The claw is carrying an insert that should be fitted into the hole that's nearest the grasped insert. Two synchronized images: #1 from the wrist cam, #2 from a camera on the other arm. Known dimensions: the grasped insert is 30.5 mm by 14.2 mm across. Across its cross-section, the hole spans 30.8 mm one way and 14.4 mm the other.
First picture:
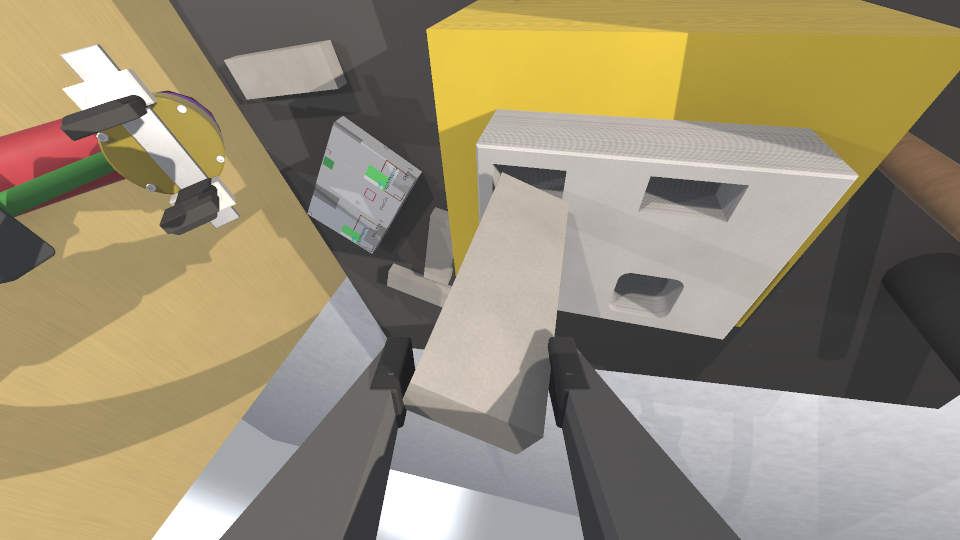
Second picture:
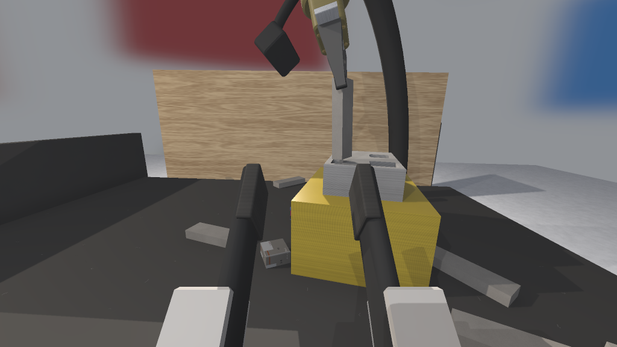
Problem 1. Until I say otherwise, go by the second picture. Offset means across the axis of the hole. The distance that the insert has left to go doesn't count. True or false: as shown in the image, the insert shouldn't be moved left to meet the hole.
False
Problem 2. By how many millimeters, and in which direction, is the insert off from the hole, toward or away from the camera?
1.1 mm away from the camera
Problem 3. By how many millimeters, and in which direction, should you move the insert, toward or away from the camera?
1.1 mm toward the camera
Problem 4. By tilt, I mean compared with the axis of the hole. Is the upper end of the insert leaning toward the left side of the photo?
Yes
